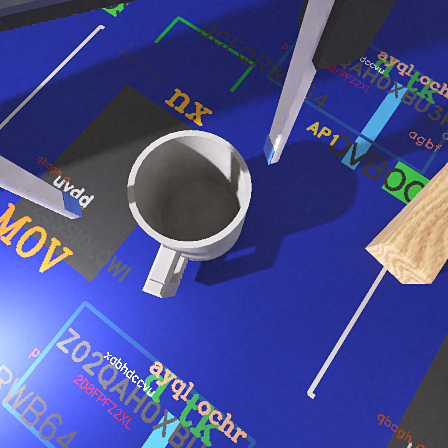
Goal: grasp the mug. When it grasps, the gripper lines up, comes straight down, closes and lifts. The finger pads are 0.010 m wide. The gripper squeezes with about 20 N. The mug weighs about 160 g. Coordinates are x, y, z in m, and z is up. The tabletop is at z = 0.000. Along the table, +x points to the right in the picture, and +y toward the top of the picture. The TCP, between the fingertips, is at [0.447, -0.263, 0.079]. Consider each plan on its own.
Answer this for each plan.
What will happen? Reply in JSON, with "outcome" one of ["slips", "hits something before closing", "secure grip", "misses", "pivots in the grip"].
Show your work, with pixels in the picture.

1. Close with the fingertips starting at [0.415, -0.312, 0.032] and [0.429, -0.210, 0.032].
Open fingertips: [135, 277] and [164, 136]
Their height above the table: 0.032 m
Way in: clear.
The fingers overlap it by 0.043 m from their tips.
They meet a corner or a slope.
That's too steep for friction to hold.
Answer: {"outcome": "slips"}

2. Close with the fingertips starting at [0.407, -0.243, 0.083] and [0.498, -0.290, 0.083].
Open fingertips: [100, 143] and [274, 229]
Their height above the table: 0.083 m
Way in: clear.
Between the pads: nothing. They close 0.008 m short of it.
Answer: {"outcome": "misses"}

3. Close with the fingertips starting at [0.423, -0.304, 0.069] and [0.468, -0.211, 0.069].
Open fingertips: [132, 260] and [216, 108]
Their height above the table: 0.069 m
Way in: clear.
The fingers overlap it by 0.007 m from their tips.
Width at the pads: 0.066 m
Once gripped, the pads press on it about 10° from head-on.
Weight: about 160 g
Center of mass: [193, 215], 0.013 m horizontally from the middle of where it's gripped
The pads can hold that.
Answer: {"outcome": "secure grip"}

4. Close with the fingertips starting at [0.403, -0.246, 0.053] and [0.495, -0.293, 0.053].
Open fingertips: [115, 172] and [260, 245]
Their height above the table: 0.053 m
Way in: clear.
The fingers overlap it by 0.023 m from their tips.
Width at the pads: 0.067 m
Once gripped, the pads press on it about 10° from head-on.
Weight: about 160 g
Center of mass: [193, 215], 0.001 m horizontally from the middle of where it's gripped
The pads can hold that.
Answer: {"outcome": "secure grip"}

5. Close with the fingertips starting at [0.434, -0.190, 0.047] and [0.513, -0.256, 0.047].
Open fingertips: [168, 99] and [284, 189]
Their height above the table: 0.047 m
Way in: clear.
Between the pads: nothing. They close 0.005 m to the side of it.
Answer: {"outcome": "misses"}
